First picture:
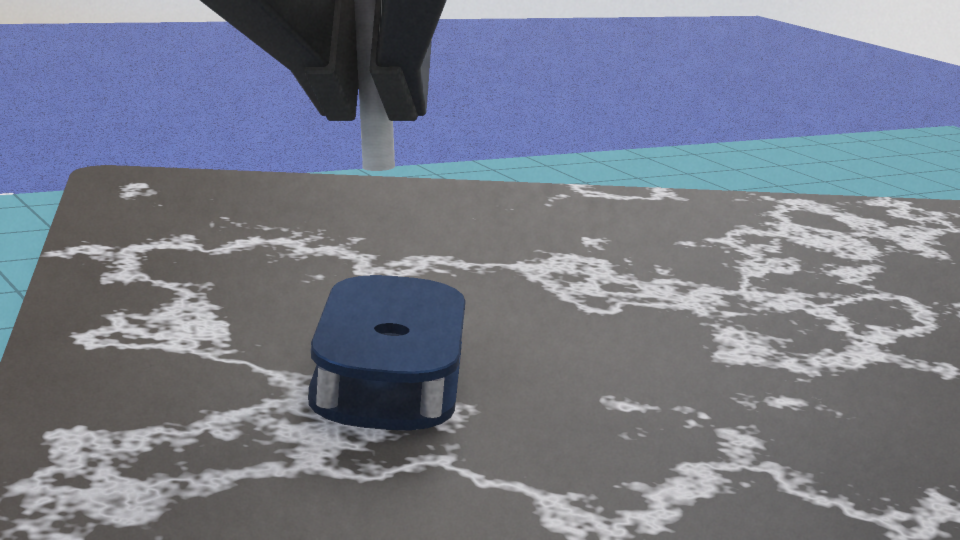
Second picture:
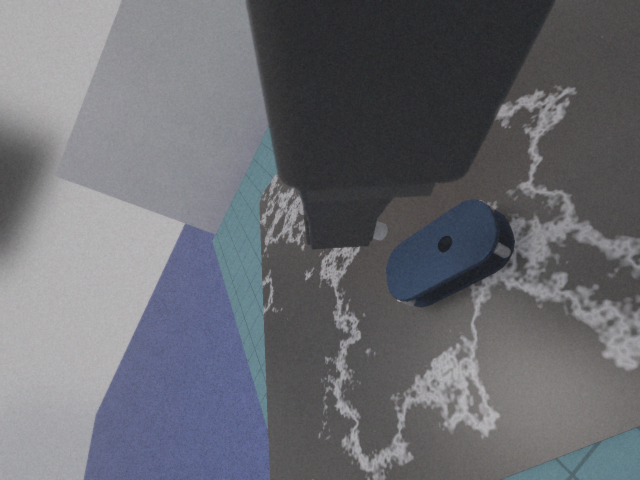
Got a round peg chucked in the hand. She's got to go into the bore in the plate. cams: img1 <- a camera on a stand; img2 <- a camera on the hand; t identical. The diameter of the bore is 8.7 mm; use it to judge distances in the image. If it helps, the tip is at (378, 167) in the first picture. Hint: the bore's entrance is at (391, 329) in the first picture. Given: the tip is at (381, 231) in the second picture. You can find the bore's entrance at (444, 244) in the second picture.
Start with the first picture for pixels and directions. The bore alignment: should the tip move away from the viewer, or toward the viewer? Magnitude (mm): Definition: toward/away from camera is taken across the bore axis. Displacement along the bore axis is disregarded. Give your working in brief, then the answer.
The first picture: tip at (378, 167), bore at (391, 329)
The second picture: tip at (381, 231), bore at (444, 244)
Let g be the gap along the axis, d the offset away from the first picture's camera, and s the offset to the right in the first picture
s ≈ -5.8 mm
In the first picture it looks 38.3 mm out along the axis: 0.94 g + 0.35 d = 38.3
In the second picture it looks 7.9 mm across the axis (down is positive): 0.83 d - 0.56 s = 7.9
Solving: g = 38.7 mm, d = 5.6 mm
Answer: toward, 5.6 mm
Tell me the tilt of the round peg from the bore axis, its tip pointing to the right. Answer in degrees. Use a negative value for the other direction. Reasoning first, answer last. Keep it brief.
Tip at (378, 167)
30 mm back along its center line: (372, 41)
If it were straight, that would be at (387, 41)
The difference has a component of 14.4 px to the left
At about 4.33 px/mm, that's 14.4 / 4.33 = 3.3 mm
Its rear end leans asin(3.3 / 30) = 6° that way, so its tip points to the right
Answer: 6
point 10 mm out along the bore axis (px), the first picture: (394, 290)
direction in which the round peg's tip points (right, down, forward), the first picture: [0.03, 0.95, 0.31]
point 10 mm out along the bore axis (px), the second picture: (431, 237)
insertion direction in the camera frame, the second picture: [0.81, 0.34, 0.49]
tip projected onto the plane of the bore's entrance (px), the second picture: (439, 259)
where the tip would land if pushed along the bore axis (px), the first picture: (368, 319)
